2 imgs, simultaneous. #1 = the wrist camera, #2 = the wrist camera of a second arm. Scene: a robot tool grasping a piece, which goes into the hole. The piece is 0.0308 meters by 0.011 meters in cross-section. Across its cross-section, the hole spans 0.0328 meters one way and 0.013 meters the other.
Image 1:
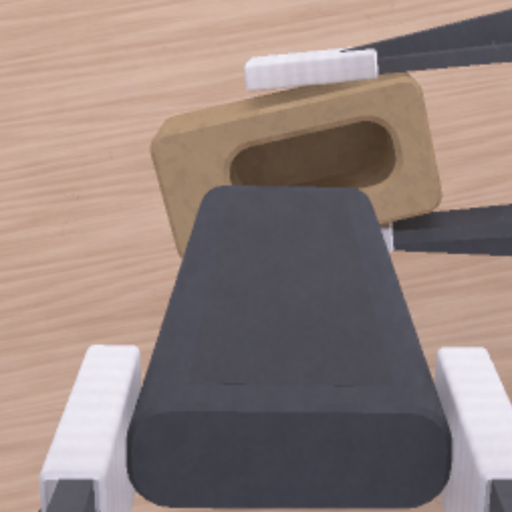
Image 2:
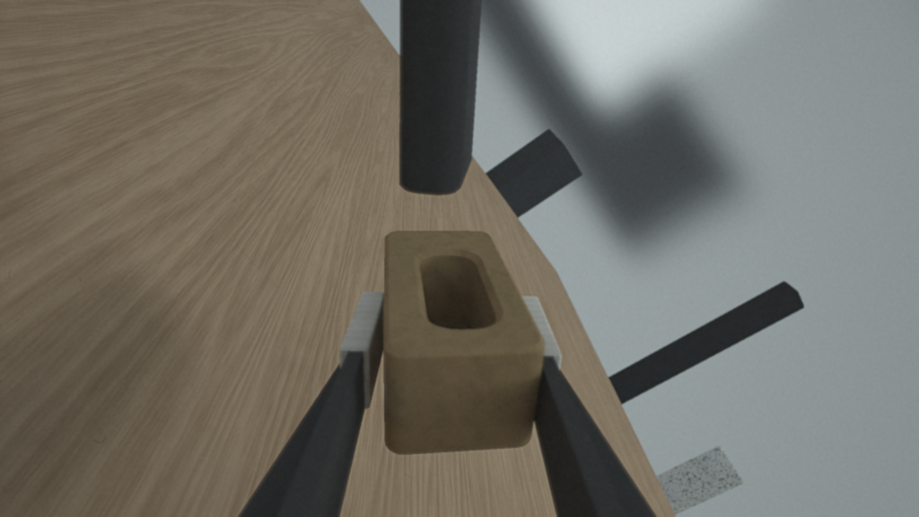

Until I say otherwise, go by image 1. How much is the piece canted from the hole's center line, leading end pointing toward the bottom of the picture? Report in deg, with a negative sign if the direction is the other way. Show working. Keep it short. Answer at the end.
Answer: Leading end at (286, 215)
50 mm back along its center line: (287, 302)
If it were straight, that would be at (288, 302)
The difference has a component of 0.7 px toward the bottom of the picture
At about 7.06 px/mm, that's 0.7 / 7.06 = 0.1 mm
Its back end leans asin(0.1 / 50) = 0° that way
Answer: 0
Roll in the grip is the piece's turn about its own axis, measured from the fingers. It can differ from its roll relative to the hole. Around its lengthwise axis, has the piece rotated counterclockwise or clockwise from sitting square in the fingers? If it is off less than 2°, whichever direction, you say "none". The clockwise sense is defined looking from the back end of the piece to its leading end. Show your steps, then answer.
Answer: Across its leading end, its midline runs from (203, 214) to (369, 217)
Square in the fingers, that would run from (203, 214) to (369, 217)
So it's rolled about 0°
Answer: none
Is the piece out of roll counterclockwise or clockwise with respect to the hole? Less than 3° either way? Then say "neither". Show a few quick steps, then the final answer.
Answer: Across its leading end, its midline runs from (203, 214) to (369, 217)
Matched to the hole, that would run from (206, 234) to (367, 197)
So it's rolled about 14° clockwise
Answer: Clockwise
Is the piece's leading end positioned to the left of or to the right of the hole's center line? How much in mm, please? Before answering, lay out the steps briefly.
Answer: Leading end at (286, 215), hole at (312, 167)
Gap along the axis ≈ 21.3 mm
Pushed straight in, it lands at (286, 190)
Its miss has a component of 26.8 px left
Scale that way ≈ 5.1 px/mm
Offset = 26.8 / 5.1 = 5.3 mm
Answer: 5.3 mm left
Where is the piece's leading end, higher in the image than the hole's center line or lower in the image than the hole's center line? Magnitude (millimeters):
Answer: 4.6 mm lower
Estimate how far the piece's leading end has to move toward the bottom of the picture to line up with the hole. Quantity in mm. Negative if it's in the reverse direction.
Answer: -4.6
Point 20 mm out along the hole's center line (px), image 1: (315, 188)
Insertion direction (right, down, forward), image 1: [-0.04, -0.30, 0.95]
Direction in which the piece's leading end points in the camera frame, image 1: [-0.04, -0.30, 0.95]
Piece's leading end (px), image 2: (439, 173)
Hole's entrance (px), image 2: (454, 282)
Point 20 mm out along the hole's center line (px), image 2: (459, 188)
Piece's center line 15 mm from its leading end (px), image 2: (442, 93)
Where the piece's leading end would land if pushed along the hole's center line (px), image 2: (435, 269)
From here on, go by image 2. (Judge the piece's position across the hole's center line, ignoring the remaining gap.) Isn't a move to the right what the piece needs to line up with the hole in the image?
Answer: Yes
